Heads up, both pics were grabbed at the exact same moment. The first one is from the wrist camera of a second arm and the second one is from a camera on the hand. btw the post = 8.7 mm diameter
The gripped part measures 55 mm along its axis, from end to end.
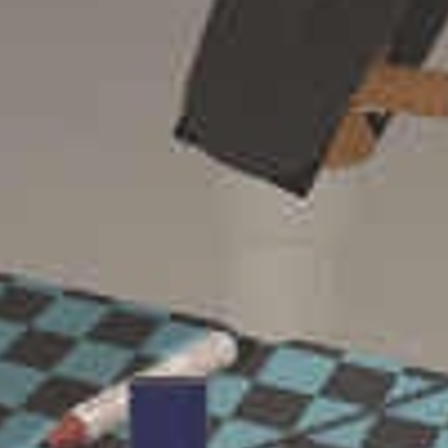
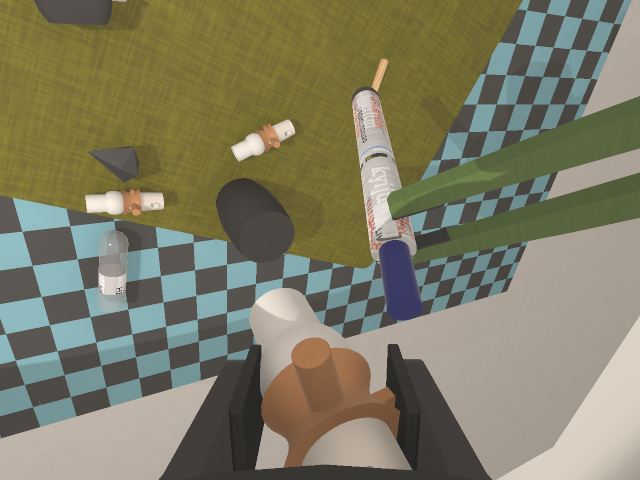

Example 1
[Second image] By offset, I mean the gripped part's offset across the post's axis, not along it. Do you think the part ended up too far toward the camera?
Yes
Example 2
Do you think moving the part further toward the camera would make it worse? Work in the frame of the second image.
Yes
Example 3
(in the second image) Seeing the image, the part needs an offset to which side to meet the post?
The right
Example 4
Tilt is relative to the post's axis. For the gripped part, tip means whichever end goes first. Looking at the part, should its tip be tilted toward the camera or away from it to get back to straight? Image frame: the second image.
toward
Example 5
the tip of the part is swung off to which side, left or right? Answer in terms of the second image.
left
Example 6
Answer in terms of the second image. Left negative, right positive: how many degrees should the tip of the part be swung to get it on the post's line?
22°
